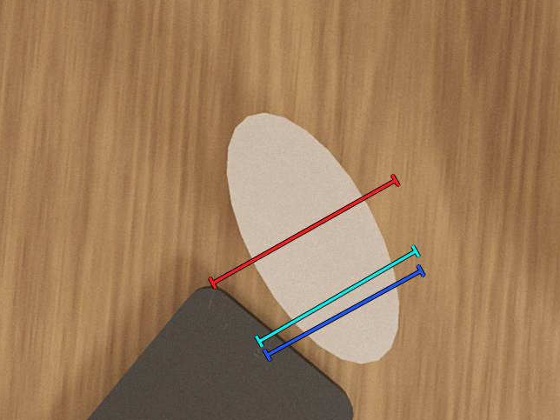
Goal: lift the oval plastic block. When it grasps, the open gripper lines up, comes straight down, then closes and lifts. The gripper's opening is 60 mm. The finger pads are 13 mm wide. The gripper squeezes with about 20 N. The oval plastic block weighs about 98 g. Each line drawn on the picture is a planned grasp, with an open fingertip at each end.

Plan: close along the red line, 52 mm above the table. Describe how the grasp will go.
The fingers miss it, and close on air.
